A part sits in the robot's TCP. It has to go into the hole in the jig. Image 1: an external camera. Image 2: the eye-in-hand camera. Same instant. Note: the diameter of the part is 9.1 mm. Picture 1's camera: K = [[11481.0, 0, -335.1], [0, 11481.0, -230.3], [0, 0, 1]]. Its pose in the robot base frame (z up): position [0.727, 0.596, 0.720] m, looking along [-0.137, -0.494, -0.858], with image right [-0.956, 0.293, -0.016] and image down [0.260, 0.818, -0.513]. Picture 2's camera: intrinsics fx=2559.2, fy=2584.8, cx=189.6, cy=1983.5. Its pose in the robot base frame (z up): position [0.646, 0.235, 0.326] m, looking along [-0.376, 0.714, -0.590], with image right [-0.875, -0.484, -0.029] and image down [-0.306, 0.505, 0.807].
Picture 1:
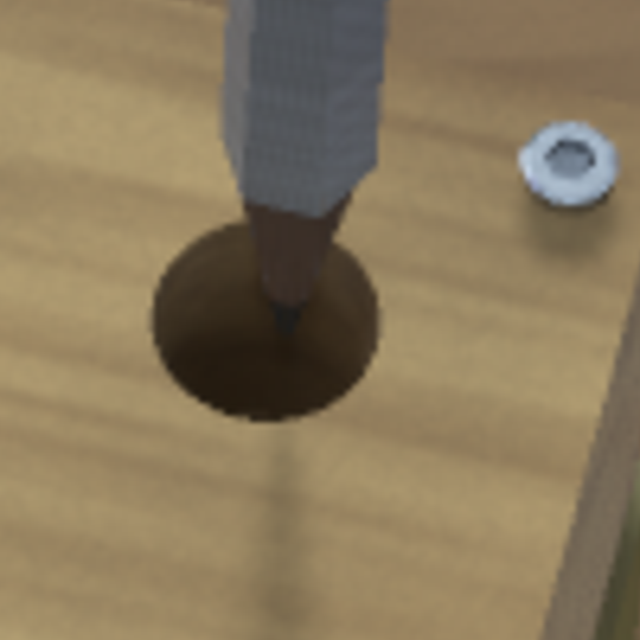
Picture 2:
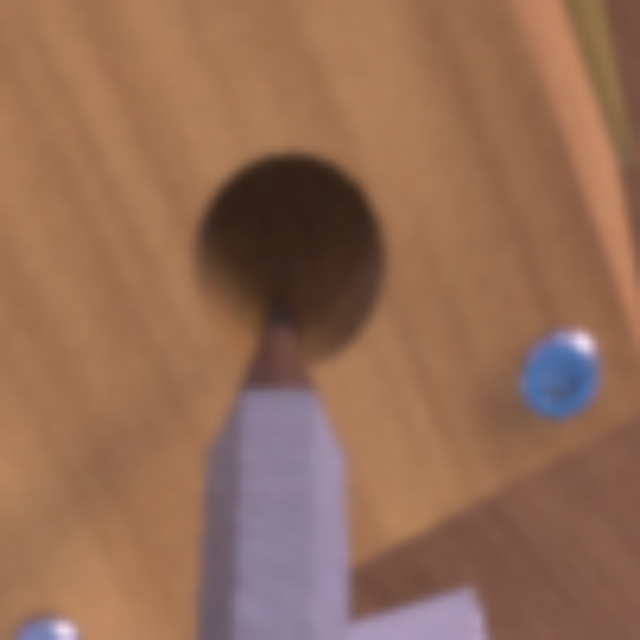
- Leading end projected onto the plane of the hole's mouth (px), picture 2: [278, 298]
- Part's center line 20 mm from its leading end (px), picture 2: [275, 446]
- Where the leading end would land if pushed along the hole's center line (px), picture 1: [284, 349]
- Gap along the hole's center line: 2.6 mm
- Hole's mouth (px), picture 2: [289, 264]

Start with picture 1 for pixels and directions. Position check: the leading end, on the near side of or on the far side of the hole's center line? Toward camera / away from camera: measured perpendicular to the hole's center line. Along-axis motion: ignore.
Near side

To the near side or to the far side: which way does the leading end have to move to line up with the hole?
Far side
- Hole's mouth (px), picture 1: [265, 320]
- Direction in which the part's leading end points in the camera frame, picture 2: [0.03, -0.81, 0.59]
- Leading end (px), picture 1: [286, 328]
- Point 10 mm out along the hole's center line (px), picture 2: [288, 326]
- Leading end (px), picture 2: [278, 314]
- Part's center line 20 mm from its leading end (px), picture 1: [296, 163]
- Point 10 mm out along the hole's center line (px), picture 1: [270, 238]

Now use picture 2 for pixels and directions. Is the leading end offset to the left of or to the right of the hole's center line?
Left
